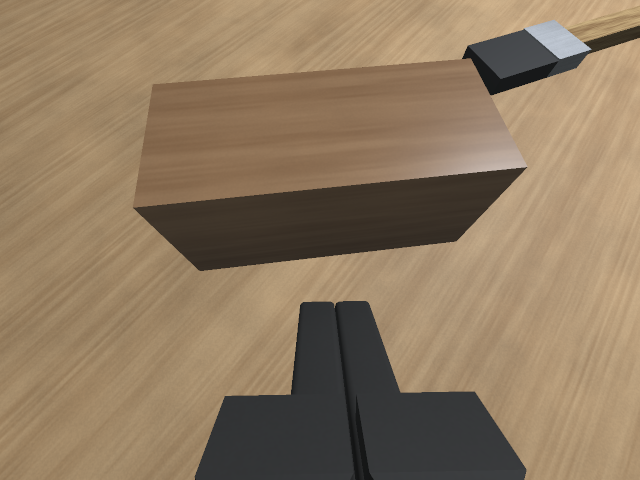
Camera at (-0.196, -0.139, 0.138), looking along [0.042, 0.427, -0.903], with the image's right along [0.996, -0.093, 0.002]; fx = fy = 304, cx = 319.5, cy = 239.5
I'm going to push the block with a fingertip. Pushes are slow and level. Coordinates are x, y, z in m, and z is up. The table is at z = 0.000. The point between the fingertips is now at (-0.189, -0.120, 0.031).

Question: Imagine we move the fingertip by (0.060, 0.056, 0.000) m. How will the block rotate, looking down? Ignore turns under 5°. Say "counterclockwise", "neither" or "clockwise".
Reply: counterclockwise
